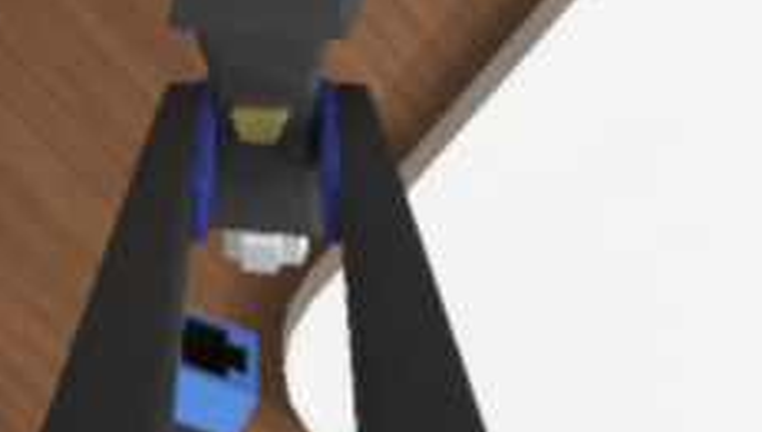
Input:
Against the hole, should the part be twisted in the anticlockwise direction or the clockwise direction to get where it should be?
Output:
anticlockwise
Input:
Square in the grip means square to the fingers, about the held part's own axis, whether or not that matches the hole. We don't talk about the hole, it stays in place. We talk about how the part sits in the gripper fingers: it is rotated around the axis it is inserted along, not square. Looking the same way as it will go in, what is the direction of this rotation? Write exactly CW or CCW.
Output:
CW
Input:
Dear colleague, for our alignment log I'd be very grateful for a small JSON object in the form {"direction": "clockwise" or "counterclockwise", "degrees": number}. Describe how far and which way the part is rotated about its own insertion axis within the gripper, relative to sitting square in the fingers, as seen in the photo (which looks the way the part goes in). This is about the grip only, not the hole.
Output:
{"direction": "clockwise", "degrees": 9.7}
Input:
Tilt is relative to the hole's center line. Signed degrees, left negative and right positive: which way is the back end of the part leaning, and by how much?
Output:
-22.3°
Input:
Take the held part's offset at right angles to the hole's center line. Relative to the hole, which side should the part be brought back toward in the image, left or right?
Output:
Left
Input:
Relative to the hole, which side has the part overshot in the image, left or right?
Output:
Right
